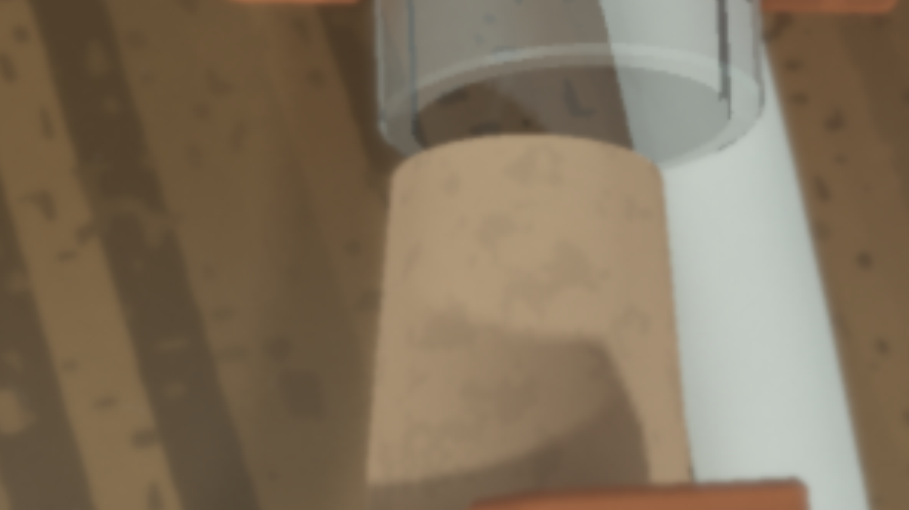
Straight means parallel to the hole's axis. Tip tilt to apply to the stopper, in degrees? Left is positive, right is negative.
+2°

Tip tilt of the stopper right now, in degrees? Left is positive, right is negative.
-2°

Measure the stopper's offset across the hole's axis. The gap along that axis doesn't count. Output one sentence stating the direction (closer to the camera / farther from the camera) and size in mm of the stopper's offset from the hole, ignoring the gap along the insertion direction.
The stopper is 1.1 mm closer to the camera.

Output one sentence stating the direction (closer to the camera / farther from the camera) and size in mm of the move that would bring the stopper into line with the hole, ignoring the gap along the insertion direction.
Move it 1.1 mm farther from the camera.

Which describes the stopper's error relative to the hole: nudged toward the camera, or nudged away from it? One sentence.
It's nudged toward the camera.

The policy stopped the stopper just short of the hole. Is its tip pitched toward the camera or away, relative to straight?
Its tip is pitched away from the camera.

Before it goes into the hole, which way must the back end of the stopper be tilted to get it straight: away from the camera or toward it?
The back end must be tilted 2° away from the camera.

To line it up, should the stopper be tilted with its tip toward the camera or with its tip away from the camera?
Tilt it 2° with its tip toward the camera.

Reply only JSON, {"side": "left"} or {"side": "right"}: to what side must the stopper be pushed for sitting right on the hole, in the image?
{"side": "right"}
